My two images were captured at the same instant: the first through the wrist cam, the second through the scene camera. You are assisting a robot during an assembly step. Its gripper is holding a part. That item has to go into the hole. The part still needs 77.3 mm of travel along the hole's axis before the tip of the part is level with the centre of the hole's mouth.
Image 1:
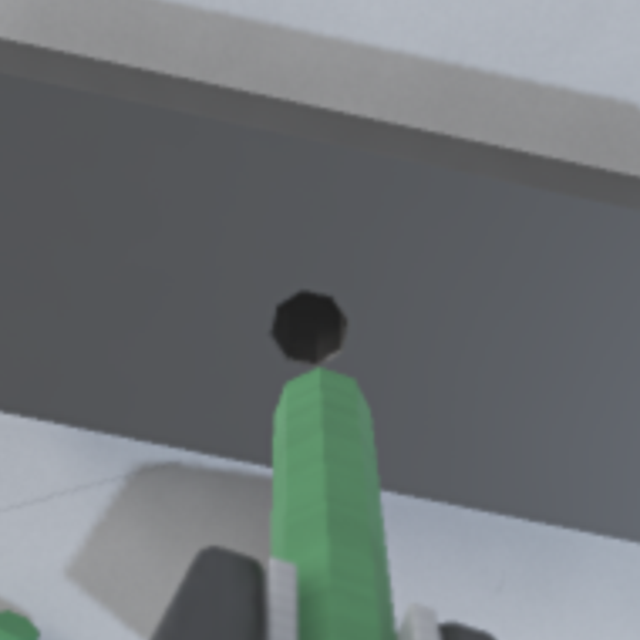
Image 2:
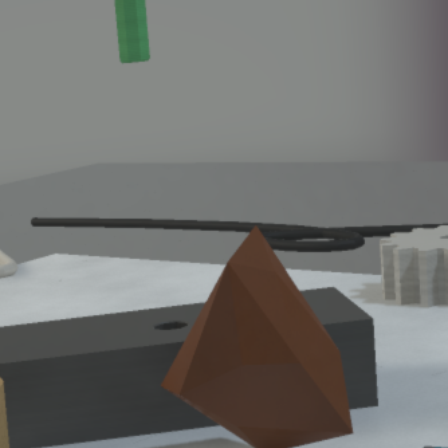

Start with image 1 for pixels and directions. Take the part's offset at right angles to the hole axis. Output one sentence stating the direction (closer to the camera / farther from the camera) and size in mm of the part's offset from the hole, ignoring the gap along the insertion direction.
The part is 14.3 mm closer to the camera.
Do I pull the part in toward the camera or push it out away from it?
Push it out away from the camera, 14.3 mm.
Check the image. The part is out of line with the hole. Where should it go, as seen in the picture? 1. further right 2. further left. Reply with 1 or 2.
2
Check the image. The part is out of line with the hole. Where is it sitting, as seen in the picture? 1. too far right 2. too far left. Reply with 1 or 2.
1
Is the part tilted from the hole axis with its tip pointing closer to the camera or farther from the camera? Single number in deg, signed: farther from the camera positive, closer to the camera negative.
0.0
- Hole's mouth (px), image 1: (309, 328)
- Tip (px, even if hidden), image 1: (322, 411)
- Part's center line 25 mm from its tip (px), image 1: (326, 503)
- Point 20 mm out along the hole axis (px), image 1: (308, 372)
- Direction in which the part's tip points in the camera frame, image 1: [-0.01, -0.32, 0.95]
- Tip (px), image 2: (135, 61)
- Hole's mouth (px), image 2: (171, 325)
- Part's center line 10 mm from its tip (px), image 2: (132, 27)
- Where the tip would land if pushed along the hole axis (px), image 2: (160, 315)
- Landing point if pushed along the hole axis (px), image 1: (319, 227)
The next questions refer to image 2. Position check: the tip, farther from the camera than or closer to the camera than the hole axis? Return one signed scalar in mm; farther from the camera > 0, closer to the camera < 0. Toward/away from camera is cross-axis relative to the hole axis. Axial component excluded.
+14.1
